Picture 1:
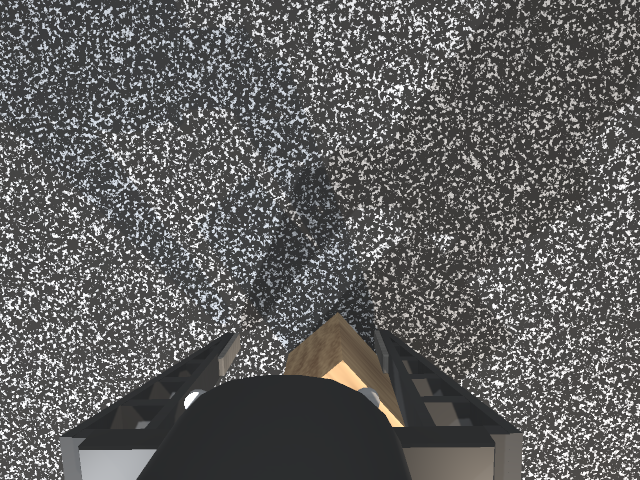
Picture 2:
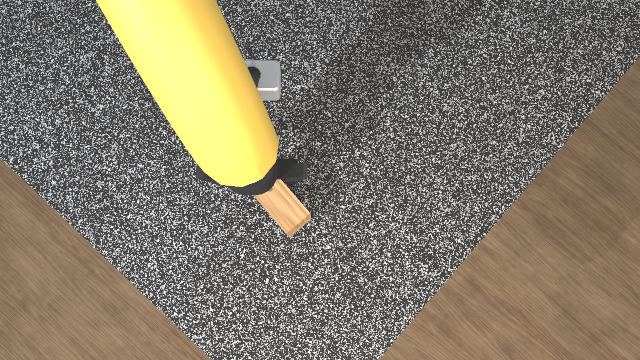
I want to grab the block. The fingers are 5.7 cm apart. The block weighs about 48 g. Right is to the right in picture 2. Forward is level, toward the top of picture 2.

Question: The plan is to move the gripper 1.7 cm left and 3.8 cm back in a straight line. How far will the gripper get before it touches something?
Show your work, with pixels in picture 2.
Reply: Path of the gripper's tip: (259, 182) to (242, 220)
Height above the table: 0.7 cm to 0.7 cm
After 0.4 cm, a finger hits the block at (284, 185).
Answer: About 0.4 cm
